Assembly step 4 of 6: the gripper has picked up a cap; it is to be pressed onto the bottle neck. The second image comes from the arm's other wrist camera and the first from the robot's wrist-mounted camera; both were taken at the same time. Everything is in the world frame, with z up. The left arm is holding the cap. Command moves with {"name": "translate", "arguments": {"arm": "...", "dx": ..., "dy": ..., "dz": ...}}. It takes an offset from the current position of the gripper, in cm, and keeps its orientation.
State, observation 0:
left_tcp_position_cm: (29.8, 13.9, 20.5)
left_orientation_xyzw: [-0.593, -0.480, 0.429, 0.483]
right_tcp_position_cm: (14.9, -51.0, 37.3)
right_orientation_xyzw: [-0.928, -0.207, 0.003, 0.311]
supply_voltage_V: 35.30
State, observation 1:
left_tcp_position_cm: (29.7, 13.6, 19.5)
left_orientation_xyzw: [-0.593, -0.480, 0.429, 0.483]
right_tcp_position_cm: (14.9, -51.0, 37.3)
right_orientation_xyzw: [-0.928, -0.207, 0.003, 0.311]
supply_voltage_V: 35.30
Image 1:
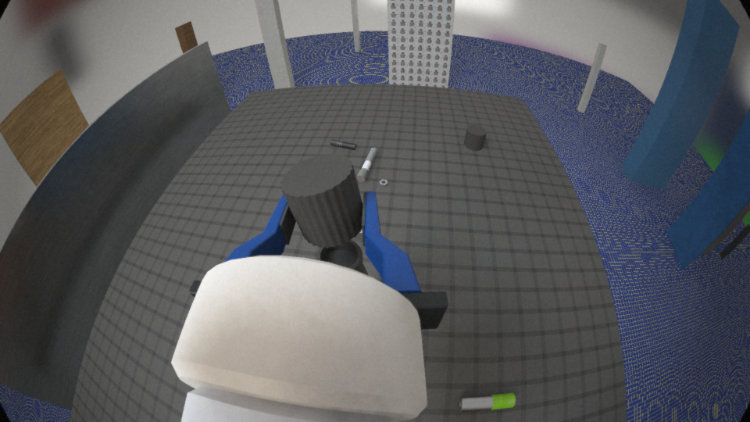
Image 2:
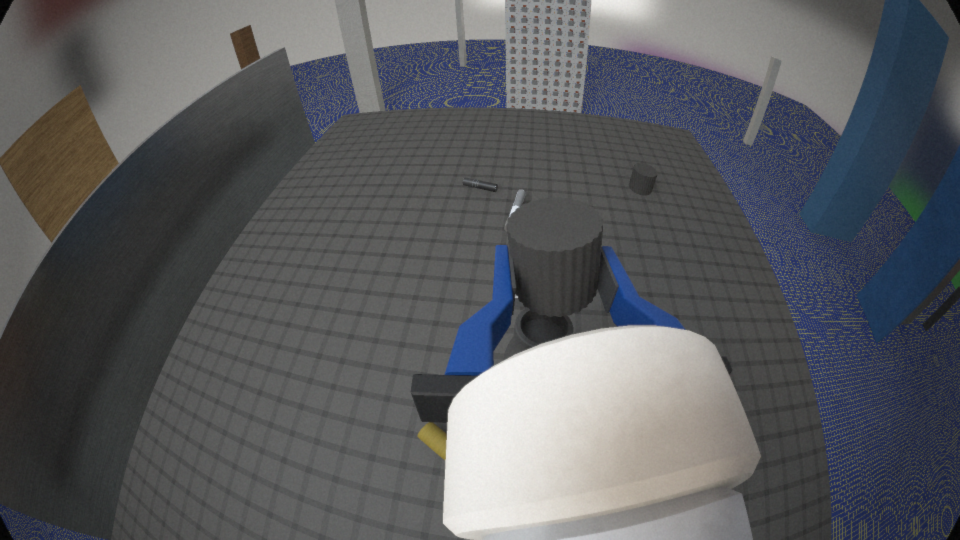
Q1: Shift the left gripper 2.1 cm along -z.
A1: {"name": "translate", "arguments": {"arm": "left", "dx": 0.0, "dy": 0.0, "dz": -2.1}}
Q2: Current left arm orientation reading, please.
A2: [-0.593, -0.480, 0.429, 0.483]
